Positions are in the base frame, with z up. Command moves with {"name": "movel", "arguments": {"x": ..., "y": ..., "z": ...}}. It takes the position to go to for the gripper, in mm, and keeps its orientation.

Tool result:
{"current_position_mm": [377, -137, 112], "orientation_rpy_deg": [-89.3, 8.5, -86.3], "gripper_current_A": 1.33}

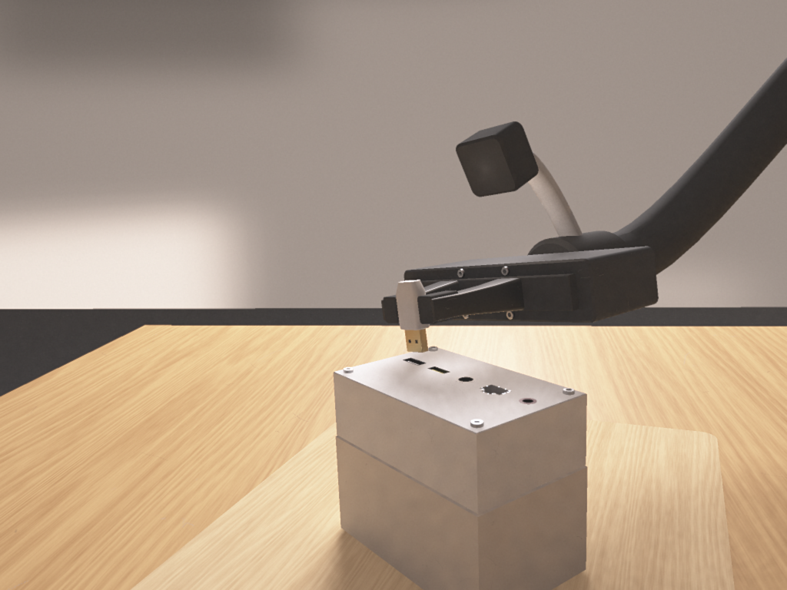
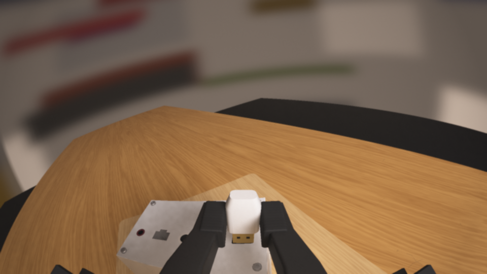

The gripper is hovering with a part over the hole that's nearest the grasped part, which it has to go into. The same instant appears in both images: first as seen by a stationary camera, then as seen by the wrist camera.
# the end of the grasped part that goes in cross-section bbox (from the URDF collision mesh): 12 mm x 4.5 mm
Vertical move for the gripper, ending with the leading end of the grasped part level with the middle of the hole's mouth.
{"name": "movel", "arguments": {"x": 377, "y": -137, "z": 108}}

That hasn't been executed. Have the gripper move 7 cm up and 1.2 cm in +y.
{"name": "movel", "arguments": {"x": 377, "y": -125, "z": 182}}
